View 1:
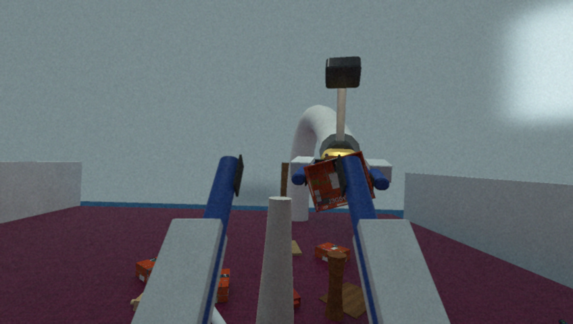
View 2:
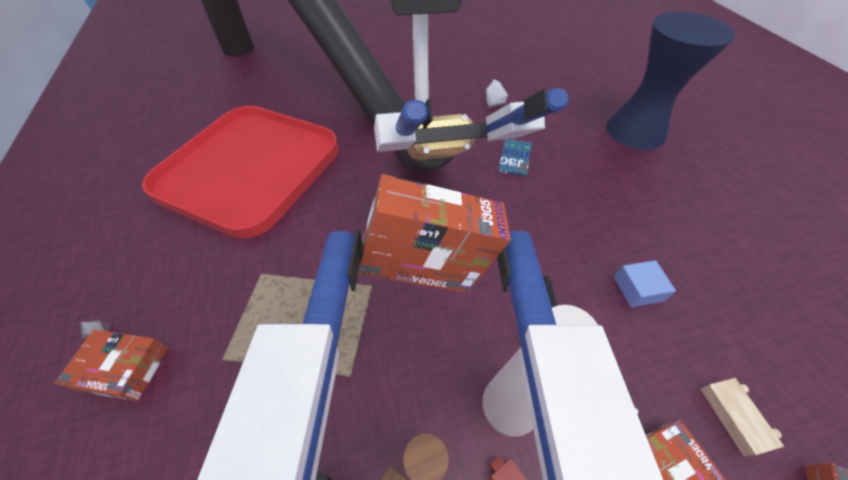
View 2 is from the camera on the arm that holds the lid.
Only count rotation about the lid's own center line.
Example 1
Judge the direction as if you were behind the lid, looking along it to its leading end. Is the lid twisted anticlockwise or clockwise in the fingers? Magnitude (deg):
clockwise, 18°

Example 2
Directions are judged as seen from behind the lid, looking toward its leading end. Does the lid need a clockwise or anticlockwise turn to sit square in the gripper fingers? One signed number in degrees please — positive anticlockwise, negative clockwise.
18

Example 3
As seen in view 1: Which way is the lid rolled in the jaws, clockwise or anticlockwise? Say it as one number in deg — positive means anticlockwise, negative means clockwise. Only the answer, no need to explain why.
18
